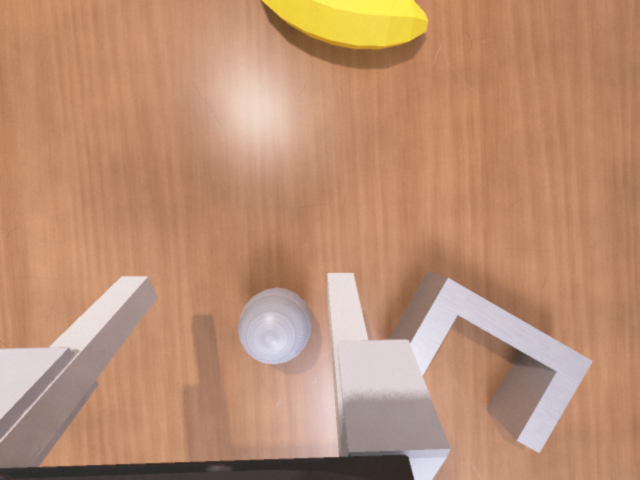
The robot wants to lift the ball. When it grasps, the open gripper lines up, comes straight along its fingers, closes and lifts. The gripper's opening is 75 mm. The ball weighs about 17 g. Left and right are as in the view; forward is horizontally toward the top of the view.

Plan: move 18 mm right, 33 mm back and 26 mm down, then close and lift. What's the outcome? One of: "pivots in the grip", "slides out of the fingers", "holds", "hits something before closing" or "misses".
holds
